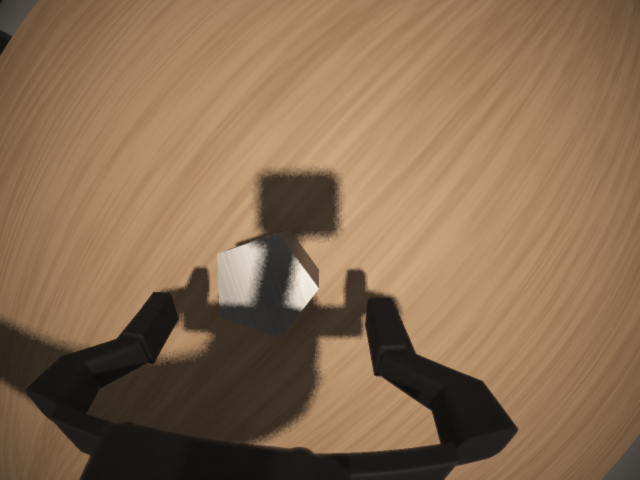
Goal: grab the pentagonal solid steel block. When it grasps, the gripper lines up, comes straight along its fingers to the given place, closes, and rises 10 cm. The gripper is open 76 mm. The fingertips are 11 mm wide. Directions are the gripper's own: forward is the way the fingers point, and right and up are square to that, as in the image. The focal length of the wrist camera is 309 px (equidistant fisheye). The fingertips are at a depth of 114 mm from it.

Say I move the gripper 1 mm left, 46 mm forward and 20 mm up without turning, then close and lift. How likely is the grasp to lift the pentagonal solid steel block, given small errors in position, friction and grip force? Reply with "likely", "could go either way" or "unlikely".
could go either way

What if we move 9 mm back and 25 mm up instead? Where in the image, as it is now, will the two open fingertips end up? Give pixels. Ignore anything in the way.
(150, 263) and (375, 267)

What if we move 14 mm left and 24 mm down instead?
(162, 345) and (328, 356)

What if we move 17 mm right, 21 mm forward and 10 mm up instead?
(223, 260) and (399, 261)

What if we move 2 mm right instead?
(179, 307) and (371, 312)

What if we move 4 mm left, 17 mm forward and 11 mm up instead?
(176, 263) and (353, 265)

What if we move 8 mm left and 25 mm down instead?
(173, 348) and (341, 357)
